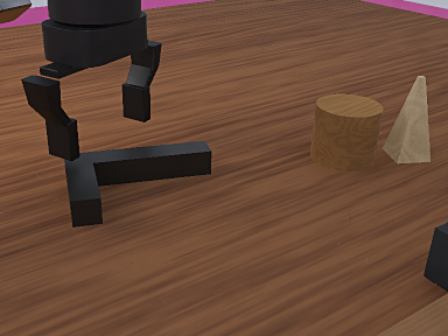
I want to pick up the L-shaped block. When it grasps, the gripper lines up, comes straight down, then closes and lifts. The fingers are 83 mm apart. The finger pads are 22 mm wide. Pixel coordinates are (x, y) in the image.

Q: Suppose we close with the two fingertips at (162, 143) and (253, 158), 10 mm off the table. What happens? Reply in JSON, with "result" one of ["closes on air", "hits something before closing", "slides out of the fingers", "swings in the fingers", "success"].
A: {"result": "slides out of the fingers"}
